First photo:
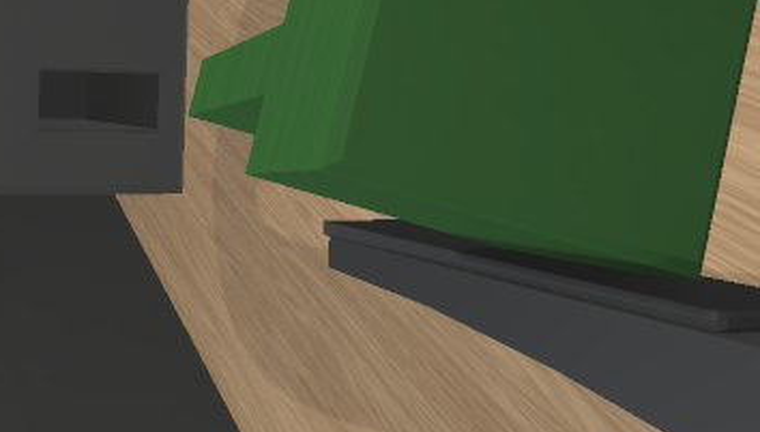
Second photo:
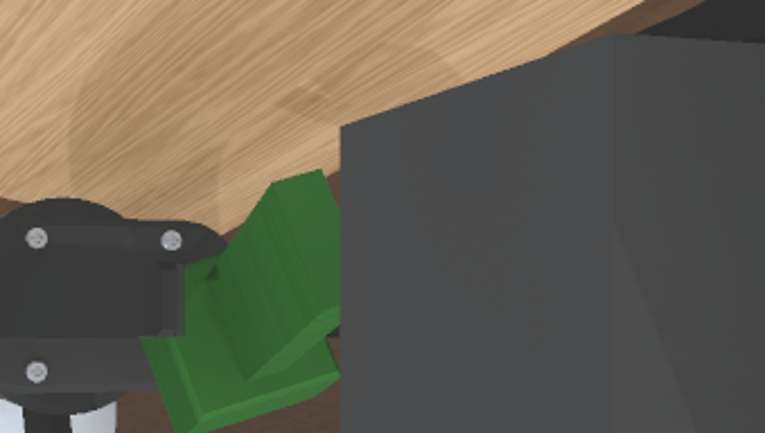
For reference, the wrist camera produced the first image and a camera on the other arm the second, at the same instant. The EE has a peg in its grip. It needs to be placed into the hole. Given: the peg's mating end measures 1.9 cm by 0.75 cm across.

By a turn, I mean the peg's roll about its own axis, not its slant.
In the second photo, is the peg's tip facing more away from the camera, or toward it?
toward

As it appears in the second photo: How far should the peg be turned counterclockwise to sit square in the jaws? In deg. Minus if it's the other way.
-15

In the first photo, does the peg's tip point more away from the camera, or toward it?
away

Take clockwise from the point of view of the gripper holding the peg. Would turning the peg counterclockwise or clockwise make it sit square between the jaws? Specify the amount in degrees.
counterclockwise, 15°
